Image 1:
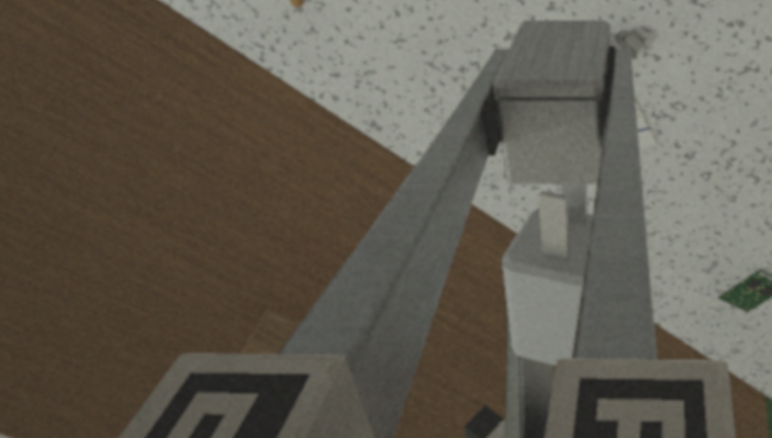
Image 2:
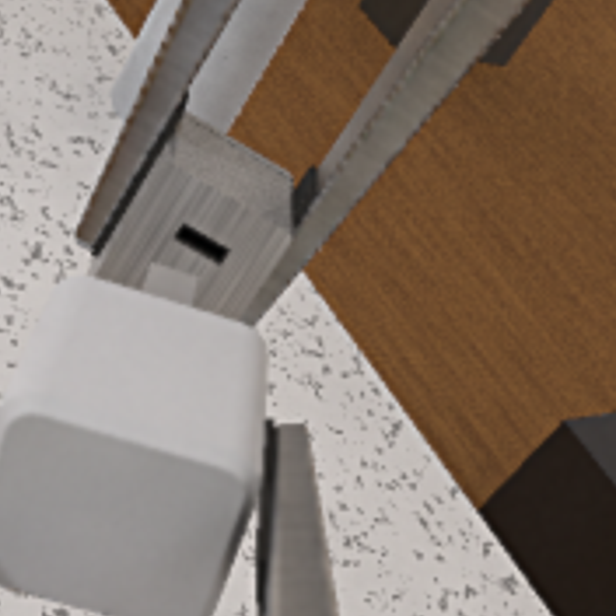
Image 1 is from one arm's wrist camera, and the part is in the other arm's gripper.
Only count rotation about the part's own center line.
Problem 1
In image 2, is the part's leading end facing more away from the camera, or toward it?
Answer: away

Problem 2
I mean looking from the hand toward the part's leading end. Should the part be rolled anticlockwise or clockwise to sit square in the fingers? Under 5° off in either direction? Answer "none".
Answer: anticlockwise

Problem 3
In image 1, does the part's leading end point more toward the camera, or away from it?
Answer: toward

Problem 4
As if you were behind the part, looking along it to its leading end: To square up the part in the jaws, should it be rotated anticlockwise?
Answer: yes
